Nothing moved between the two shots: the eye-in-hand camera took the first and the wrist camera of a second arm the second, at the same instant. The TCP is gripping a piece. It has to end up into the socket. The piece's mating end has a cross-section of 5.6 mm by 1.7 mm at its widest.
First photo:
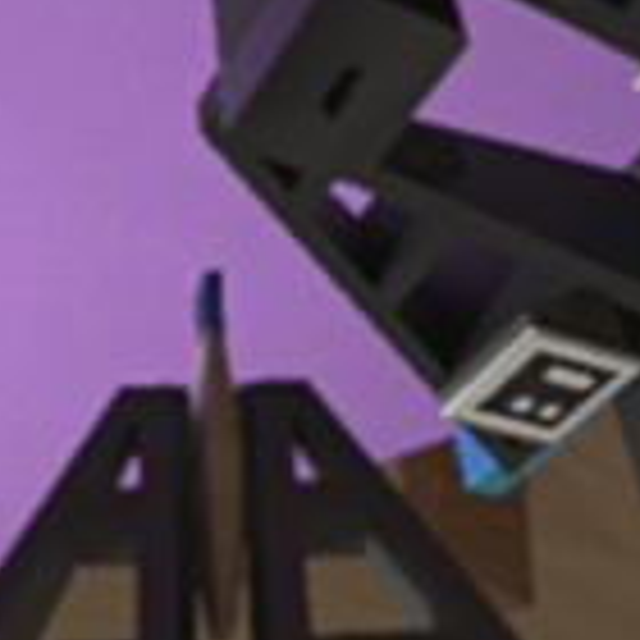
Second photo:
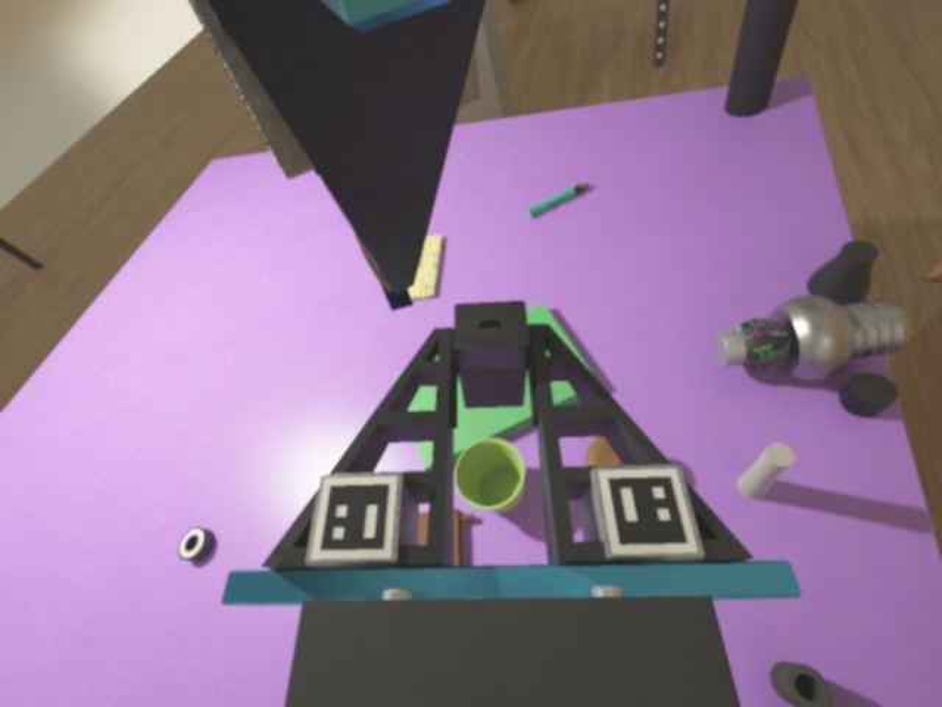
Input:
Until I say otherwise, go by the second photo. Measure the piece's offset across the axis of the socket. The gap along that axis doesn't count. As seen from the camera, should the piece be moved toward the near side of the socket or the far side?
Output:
near
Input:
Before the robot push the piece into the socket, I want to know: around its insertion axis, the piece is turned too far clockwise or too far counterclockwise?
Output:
Too far counterclockwise
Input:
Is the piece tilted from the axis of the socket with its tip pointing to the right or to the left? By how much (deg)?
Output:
3° right
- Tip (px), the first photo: (207, 285)
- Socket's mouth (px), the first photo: (343, 91)
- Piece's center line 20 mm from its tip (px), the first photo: (215, 466)
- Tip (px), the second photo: (402, 306)
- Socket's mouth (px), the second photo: (490, 323)
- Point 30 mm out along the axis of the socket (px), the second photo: (486, 226)
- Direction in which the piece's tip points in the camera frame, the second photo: [0.11, 0.55, 0.83]
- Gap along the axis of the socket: 5.4 mm
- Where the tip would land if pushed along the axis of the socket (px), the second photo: (406, 319)
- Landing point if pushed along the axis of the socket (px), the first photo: (203, 243)
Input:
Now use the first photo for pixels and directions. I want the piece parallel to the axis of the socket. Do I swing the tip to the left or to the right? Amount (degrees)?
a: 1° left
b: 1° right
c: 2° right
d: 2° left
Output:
d
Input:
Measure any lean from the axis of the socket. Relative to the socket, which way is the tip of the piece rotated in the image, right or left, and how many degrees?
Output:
Right, 2 degrees
